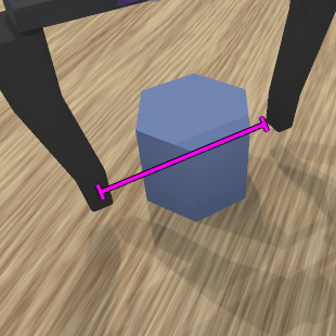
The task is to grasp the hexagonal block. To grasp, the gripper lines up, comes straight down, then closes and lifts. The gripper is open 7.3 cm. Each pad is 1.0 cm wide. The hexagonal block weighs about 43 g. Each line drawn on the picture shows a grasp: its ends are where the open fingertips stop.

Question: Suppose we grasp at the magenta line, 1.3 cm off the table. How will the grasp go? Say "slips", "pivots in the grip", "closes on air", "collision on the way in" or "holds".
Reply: holds
